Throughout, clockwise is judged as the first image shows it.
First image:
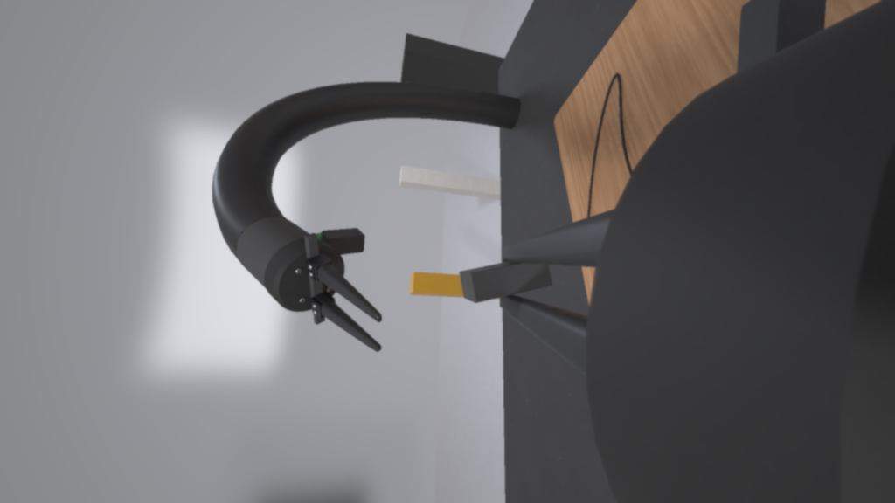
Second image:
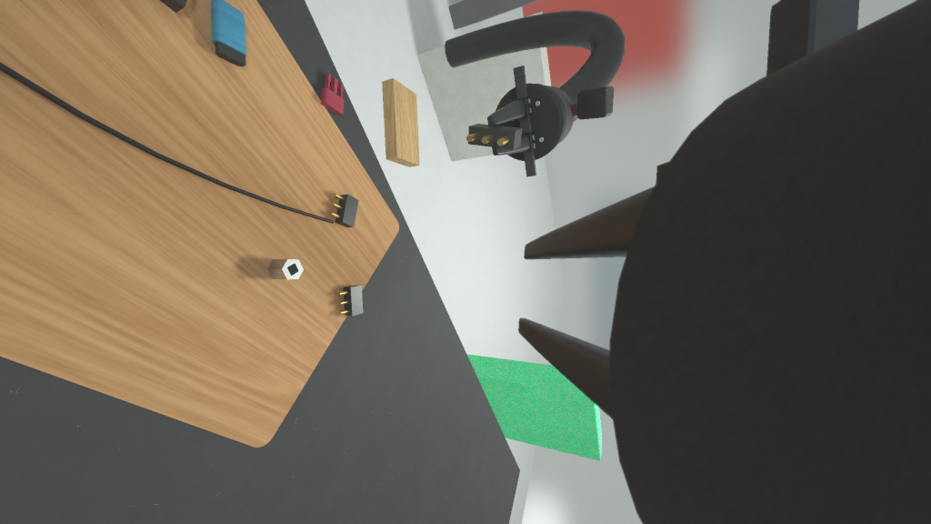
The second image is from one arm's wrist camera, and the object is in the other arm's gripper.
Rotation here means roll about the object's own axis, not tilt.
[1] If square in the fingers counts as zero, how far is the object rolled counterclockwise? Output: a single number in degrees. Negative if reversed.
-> 15

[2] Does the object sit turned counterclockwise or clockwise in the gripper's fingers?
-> counterclockwise
